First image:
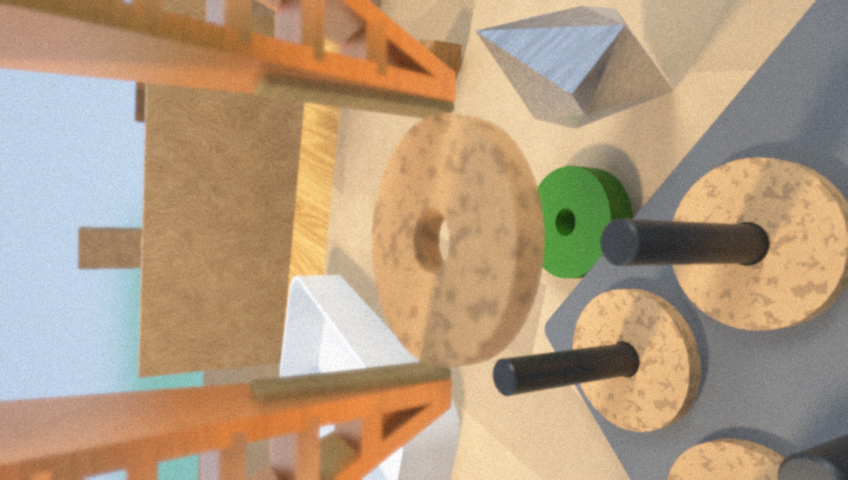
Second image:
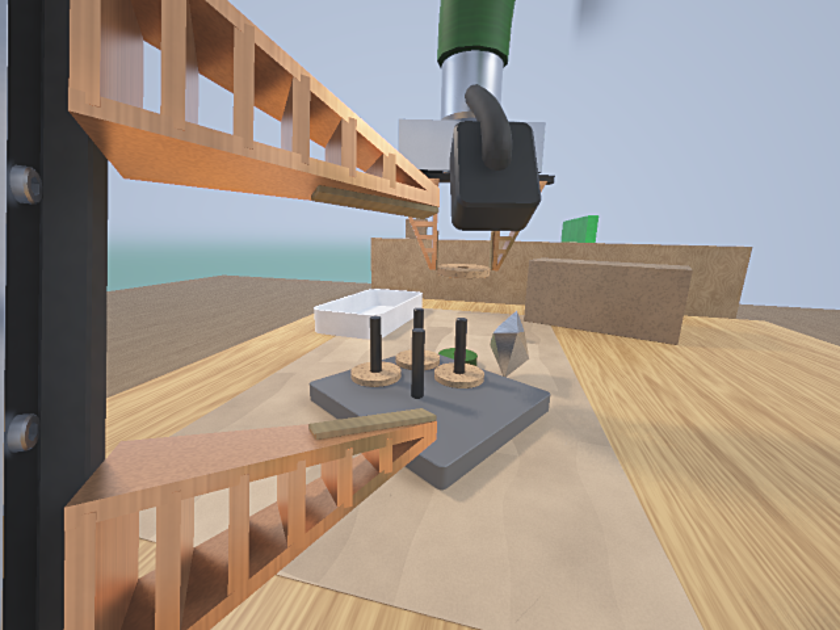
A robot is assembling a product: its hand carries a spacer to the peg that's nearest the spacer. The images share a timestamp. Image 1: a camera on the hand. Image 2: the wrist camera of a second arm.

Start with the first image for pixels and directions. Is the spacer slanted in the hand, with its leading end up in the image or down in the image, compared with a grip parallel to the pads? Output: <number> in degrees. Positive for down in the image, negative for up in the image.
0.0
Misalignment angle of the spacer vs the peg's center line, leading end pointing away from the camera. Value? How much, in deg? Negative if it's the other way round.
+2.5
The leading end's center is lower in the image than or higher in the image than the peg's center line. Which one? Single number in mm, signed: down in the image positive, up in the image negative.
+0.1
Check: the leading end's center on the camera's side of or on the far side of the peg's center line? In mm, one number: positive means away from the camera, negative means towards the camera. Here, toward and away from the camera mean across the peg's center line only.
+3.8
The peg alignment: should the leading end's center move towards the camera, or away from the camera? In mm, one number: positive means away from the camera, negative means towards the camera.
-3.8
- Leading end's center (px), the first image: [457, 240]
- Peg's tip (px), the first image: [616, 242]
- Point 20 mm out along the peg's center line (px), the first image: [540, 241]
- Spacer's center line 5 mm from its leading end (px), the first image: [432, 240]
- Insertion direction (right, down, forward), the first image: [0.86, 0.01, 0.51]
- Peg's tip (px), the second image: [461, 318]
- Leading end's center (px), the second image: [463, 274]
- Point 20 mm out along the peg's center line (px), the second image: [462, 294]
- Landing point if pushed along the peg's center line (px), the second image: [461, 317]
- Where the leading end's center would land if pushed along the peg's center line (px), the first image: [601, 242]
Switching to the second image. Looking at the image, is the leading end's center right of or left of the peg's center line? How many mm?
0.6 mm left
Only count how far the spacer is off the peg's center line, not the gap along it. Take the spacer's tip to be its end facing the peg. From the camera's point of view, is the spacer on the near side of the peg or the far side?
The far side.
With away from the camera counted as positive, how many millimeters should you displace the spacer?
-3.7 mm
